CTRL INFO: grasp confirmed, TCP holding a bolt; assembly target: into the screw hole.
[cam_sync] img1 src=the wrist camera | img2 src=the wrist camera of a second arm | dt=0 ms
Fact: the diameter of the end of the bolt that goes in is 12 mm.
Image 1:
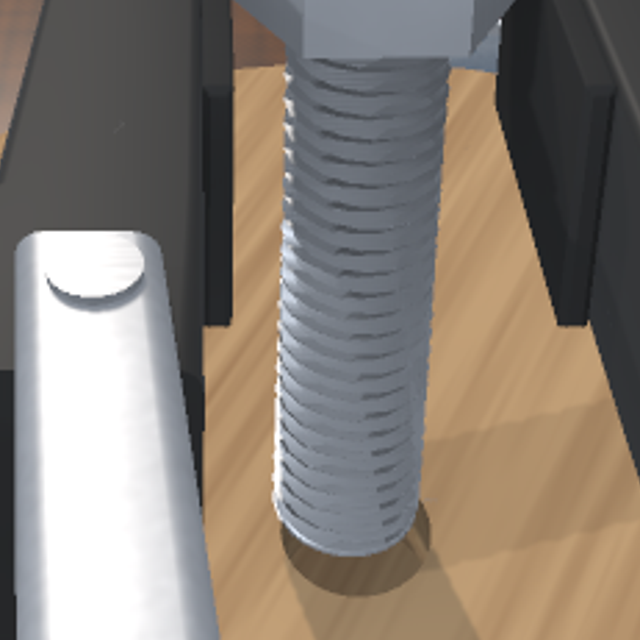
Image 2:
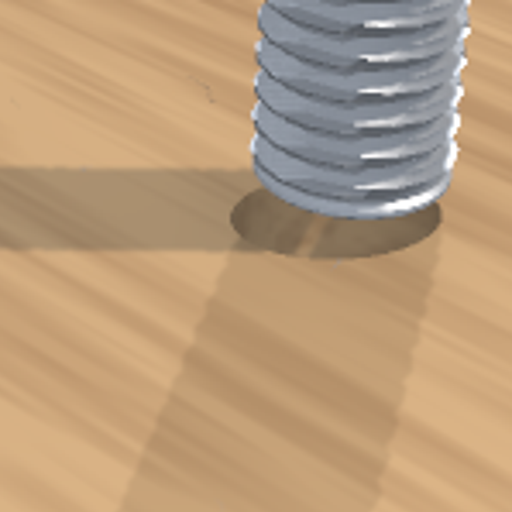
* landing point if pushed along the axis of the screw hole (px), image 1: [345, 521]
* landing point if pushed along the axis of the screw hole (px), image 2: [352, 211]
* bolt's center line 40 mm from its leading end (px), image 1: [366, 87]
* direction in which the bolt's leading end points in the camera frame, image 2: [-0.09, 0.74, 0.67]
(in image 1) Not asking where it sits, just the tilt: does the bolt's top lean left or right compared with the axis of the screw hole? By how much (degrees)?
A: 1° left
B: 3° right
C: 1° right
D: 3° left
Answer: B
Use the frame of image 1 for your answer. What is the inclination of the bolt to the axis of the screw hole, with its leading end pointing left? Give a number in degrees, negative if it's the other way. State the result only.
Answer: 3
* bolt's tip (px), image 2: [351, 172]
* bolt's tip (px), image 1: [345, 503]
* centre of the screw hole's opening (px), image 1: [355, 529]
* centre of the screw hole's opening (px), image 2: [336, 215]
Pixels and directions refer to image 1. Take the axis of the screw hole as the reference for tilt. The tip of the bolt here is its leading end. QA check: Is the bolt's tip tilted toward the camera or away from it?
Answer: The tip is tilted 7° toward the camera.
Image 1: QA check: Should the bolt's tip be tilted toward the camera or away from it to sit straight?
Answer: The tip should be tilted 7° away from the camera.
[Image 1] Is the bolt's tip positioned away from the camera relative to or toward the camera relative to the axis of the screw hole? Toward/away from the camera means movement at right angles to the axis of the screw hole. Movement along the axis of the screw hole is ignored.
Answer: away
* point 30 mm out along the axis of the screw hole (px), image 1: [353, 265]
